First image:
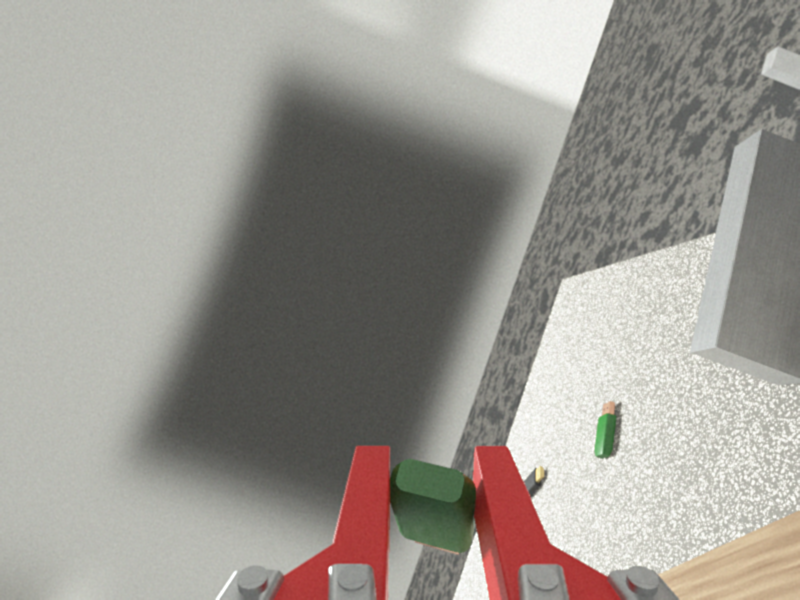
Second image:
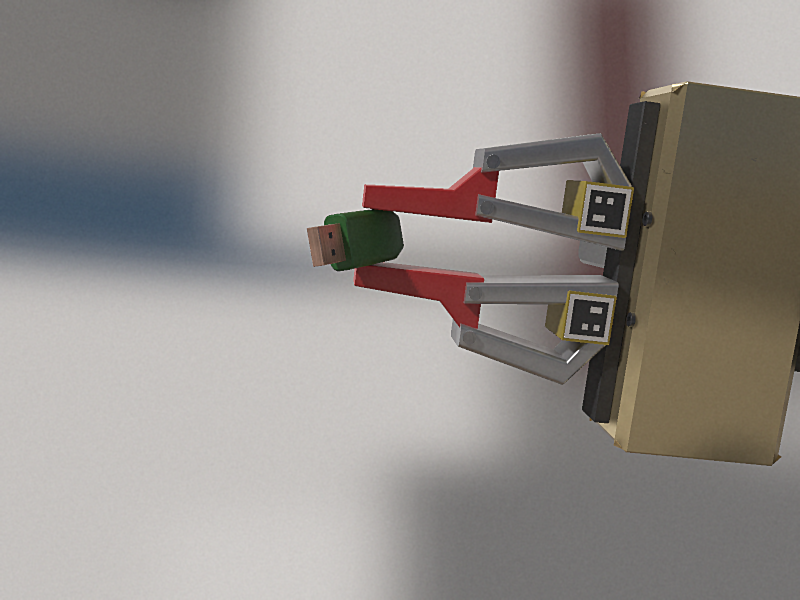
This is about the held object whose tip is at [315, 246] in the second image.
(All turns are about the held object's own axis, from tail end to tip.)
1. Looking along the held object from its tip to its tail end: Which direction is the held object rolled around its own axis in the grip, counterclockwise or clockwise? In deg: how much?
counterclockwise, 16°
